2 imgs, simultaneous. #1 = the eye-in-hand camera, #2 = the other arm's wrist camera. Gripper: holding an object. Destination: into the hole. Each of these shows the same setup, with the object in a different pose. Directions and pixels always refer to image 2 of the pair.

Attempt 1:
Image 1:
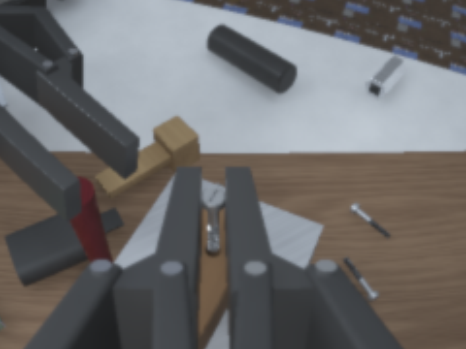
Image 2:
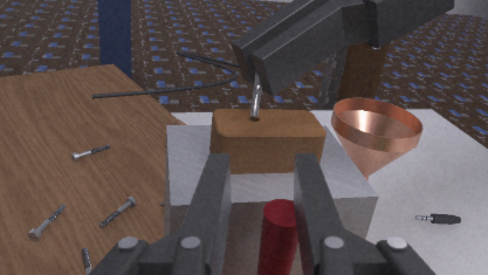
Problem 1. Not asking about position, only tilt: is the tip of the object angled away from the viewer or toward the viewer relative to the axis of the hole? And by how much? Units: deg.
0 deg
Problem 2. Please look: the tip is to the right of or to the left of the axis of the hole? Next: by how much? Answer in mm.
0.0 mm
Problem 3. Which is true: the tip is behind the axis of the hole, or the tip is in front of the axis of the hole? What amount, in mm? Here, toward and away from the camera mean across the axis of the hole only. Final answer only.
0.0 mm
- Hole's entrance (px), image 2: (253, 118)

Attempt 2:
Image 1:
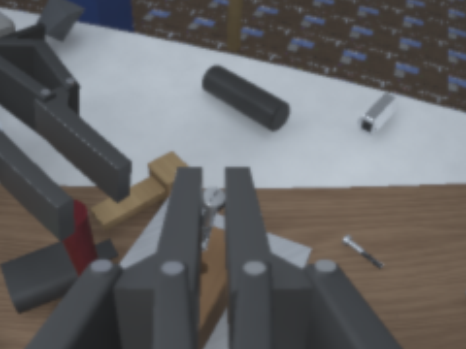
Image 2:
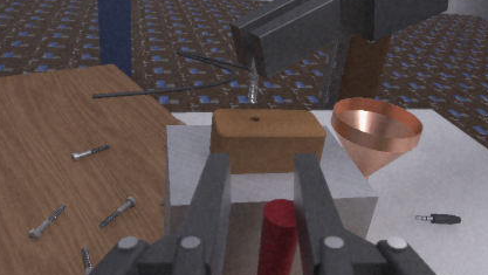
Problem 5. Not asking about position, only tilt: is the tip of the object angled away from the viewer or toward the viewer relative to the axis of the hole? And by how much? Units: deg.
Toward, 10 deg
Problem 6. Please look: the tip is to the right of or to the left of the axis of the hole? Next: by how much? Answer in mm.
Left, 1.9 mm
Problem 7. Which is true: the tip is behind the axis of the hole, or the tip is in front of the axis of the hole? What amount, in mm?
In front, 1.7 mm
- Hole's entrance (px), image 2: (253, 118)

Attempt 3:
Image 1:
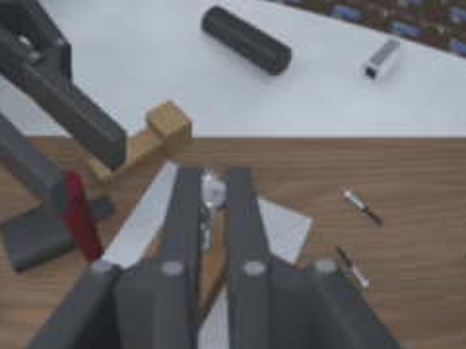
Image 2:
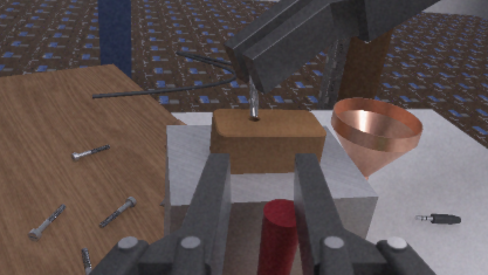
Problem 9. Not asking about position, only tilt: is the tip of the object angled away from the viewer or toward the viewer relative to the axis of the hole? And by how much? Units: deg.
Toward, 3 deg
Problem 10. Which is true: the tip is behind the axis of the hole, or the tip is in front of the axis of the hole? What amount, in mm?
Behind, 1.2 mm
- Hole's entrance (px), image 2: (253, 118)
